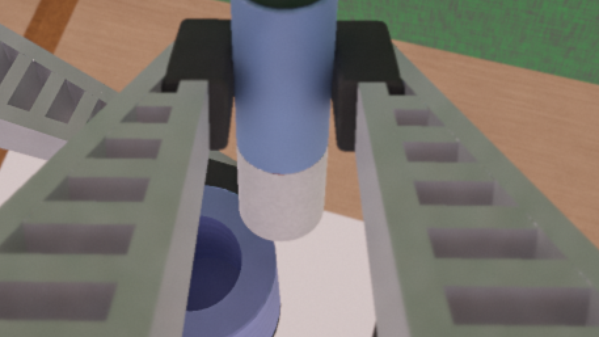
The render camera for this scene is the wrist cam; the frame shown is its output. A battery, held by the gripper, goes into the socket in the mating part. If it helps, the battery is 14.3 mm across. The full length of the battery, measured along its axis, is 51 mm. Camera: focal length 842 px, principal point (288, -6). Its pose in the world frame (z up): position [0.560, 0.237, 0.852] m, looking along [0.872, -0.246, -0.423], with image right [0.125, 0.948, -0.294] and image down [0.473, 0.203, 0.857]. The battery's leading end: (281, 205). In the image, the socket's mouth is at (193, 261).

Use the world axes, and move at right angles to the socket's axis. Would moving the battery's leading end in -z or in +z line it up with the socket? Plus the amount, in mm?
+z, 9.3 mm

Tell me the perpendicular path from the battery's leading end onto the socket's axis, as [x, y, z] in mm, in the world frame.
[-2.4, -13.6, 9.3]

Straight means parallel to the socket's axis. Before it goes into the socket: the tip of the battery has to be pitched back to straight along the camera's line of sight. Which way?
Away from the lens

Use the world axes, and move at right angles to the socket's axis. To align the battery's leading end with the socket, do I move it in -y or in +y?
-y

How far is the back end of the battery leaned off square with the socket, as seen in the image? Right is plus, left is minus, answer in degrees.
5°

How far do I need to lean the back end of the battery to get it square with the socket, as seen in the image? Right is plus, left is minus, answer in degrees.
-5°

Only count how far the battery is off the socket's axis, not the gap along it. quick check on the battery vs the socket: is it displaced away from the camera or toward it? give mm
away from the camera, 1.3 mm

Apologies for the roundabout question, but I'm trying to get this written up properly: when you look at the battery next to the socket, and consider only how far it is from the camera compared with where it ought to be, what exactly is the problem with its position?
It's too far from the camera
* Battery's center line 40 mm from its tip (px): (283, 32)
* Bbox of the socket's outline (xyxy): [145, 215, 241, 310]
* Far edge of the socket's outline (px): (186, 216)
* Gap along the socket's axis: 12.8 mm
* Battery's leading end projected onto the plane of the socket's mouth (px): (283, 234)
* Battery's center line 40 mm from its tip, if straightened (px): (272, 81)
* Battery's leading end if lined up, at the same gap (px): (185, 234)
